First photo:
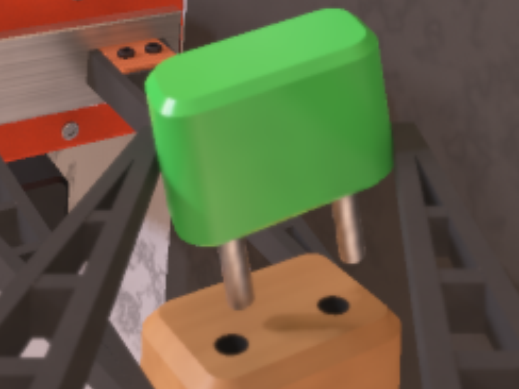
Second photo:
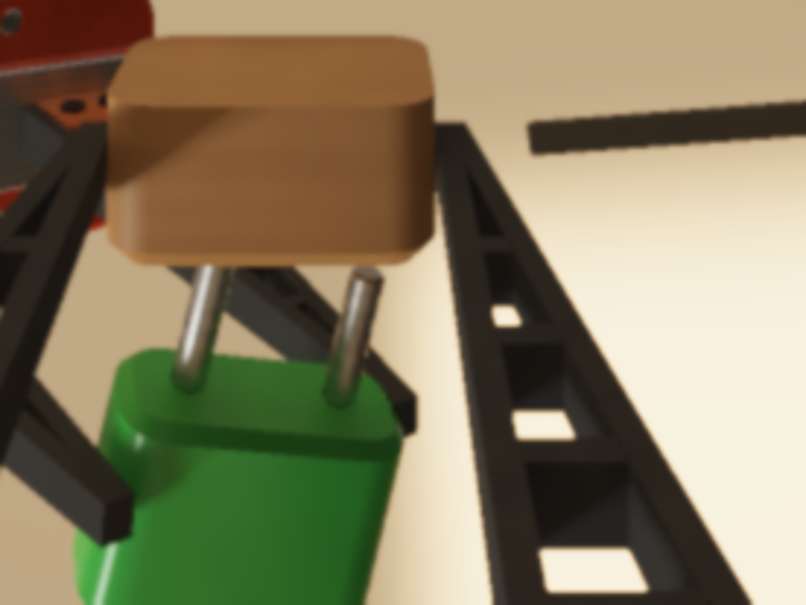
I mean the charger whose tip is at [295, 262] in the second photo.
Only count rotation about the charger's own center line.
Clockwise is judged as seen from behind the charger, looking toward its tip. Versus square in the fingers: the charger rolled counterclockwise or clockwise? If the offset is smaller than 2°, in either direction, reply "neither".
Counterclockwise
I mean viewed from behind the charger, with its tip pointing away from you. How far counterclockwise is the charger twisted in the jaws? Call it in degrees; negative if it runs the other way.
21
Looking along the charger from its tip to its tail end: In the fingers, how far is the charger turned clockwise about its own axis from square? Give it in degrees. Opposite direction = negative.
21
